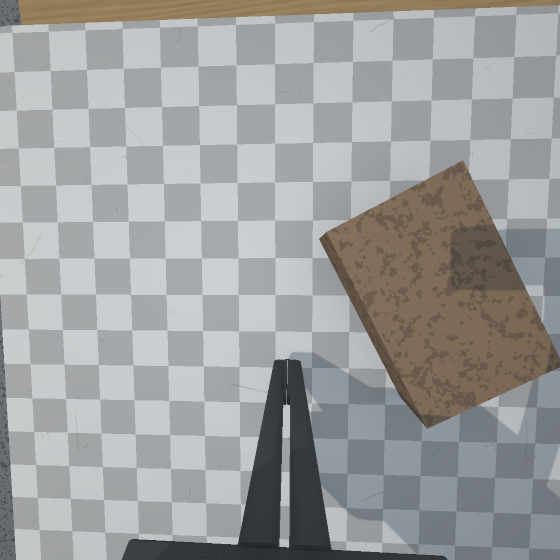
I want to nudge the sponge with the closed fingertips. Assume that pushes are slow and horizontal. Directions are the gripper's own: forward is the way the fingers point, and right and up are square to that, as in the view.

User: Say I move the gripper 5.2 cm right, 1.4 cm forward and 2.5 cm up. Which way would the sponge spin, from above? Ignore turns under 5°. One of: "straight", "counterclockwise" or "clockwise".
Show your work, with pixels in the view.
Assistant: The push goes from [287, 363] to [391, 309].
In the view, it goes mostly right.
The center of mass is at [427, 294].
The push's line passes through the center of mass.
Pushing right, through the center of mass, slides it with almost no turn.
Answer: straight

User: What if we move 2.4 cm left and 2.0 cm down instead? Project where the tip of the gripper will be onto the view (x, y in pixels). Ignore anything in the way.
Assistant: [244, 385]

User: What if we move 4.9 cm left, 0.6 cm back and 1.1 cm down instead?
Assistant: [194, 383]
